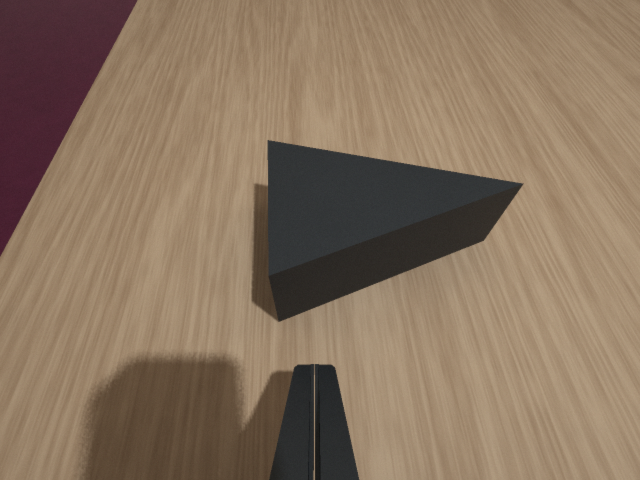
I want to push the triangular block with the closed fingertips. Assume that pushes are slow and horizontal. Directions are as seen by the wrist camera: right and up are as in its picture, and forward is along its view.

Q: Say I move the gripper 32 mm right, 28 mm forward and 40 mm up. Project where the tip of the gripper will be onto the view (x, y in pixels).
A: (410, 221)

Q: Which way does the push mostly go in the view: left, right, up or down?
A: up

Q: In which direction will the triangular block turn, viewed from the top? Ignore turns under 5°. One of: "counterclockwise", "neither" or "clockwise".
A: counterclockwise
